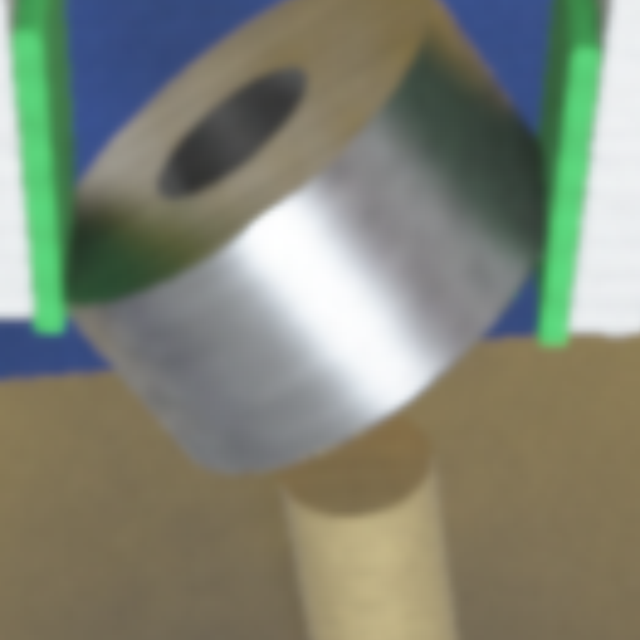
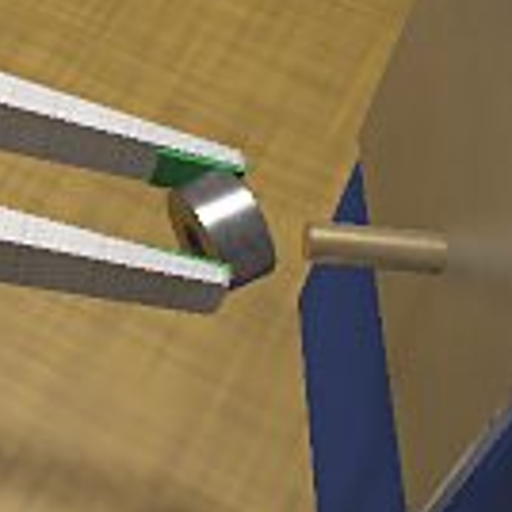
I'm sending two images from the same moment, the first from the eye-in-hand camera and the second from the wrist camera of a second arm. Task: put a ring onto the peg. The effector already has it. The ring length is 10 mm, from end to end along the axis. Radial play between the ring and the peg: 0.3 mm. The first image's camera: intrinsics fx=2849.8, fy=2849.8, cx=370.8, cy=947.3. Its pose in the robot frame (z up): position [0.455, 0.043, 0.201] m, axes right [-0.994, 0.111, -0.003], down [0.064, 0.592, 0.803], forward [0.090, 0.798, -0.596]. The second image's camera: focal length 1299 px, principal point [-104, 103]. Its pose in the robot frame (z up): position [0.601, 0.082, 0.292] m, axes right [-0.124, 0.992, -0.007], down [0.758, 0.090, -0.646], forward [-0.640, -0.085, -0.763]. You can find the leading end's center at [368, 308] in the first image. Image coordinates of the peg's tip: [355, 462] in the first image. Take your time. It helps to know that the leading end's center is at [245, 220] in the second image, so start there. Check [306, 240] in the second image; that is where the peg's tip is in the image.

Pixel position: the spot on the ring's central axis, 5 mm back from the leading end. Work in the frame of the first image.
[300, 221]
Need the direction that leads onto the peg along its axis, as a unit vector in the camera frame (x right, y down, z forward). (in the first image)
[0.11, 0.59, 0.80]
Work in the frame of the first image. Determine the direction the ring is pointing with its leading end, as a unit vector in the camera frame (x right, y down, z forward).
[0.57, 0.61, 0.55]
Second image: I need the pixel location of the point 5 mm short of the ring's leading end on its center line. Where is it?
[219, 231]
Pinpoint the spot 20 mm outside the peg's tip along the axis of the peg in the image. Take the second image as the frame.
[190, 229]
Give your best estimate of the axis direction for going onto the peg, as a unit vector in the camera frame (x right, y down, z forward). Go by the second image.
[0.99, 0.09, -0.09]
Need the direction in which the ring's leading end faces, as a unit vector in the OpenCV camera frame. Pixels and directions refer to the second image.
[0.91, -0.39, 0.11]
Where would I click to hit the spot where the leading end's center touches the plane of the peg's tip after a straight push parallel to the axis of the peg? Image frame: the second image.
[308, 226]
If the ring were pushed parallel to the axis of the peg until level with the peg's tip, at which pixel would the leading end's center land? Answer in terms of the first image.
[394, 488]
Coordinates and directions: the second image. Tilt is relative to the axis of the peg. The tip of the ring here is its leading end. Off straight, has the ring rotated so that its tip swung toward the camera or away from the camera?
Away from the camera
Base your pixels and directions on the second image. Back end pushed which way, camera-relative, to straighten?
Away from the camera.
